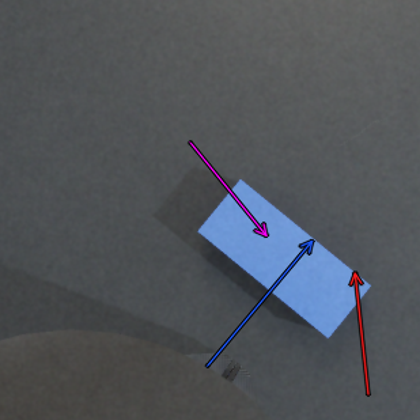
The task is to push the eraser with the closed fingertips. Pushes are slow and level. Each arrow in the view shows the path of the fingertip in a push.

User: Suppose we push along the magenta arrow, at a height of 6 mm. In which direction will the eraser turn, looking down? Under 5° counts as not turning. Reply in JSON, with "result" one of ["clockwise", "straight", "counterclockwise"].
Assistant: {"result": "straight"}
